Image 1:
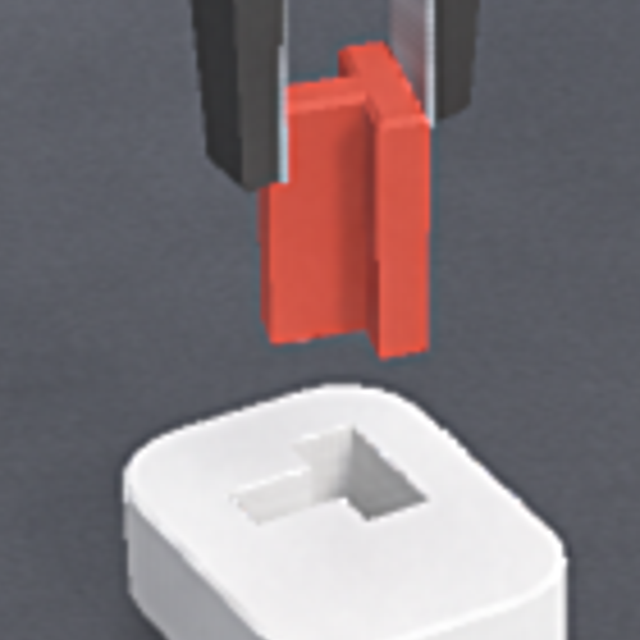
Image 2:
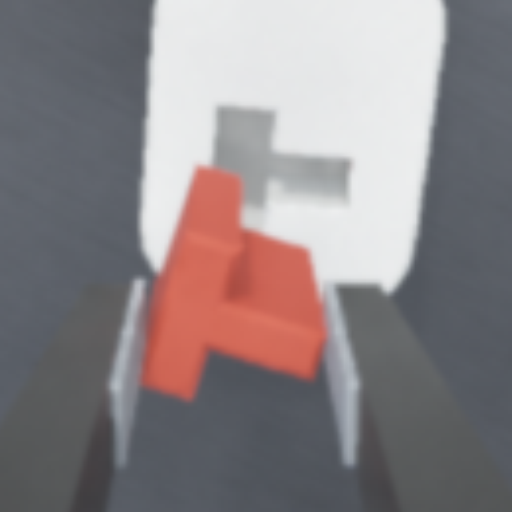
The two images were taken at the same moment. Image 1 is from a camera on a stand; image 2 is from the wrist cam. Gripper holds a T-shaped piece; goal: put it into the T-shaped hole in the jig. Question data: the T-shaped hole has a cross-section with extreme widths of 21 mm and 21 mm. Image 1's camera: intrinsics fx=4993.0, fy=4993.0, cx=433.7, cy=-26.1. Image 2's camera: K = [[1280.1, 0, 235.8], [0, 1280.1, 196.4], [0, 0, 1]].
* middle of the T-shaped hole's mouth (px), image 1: [316, 484]
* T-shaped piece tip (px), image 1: [337, 325]
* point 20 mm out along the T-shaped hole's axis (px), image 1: [311, 348]
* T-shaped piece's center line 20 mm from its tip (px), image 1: [336, 193]
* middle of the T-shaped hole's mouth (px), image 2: [280, 179]
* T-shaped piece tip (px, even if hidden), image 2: [239, 244]
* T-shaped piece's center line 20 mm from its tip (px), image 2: [240, 290]
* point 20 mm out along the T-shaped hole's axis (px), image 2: [281, 226]
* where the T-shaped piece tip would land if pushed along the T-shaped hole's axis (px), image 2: [242, 195]
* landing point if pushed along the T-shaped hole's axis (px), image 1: [343, 461]
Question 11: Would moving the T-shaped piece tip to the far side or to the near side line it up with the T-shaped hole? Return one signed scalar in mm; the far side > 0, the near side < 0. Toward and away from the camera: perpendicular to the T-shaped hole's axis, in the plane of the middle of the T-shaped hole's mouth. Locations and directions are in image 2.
-2.7
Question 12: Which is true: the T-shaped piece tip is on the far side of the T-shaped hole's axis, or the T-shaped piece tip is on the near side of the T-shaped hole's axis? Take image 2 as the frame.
far side
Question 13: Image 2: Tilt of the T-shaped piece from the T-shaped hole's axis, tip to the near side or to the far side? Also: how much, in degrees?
far side, 5.3°
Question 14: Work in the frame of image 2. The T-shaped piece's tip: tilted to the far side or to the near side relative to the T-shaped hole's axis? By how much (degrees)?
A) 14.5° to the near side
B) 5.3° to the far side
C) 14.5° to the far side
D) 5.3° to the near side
B
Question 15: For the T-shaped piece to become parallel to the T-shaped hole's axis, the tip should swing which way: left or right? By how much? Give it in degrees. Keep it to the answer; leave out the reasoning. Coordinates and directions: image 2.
right, 1.6°
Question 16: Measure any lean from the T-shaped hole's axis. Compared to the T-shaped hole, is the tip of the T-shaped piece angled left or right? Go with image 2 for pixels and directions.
Left.
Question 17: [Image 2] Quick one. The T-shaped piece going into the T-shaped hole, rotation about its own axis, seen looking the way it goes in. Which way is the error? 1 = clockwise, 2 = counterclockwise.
1
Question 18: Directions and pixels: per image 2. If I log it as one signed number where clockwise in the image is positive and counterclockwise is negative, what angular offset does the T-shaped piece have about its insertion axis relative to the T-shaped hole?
13.4°
